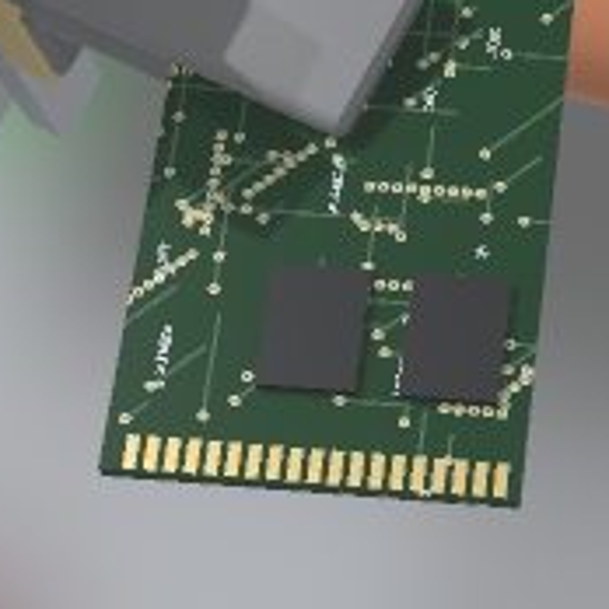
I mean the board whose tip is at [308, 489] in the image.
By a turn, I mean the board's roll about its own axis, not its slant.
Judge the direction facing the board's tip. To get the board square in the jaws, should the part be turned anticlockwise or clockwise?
Anticlockwise
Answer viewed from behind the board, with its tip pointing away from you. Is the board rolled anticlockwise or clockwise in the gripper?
Anticlockwise
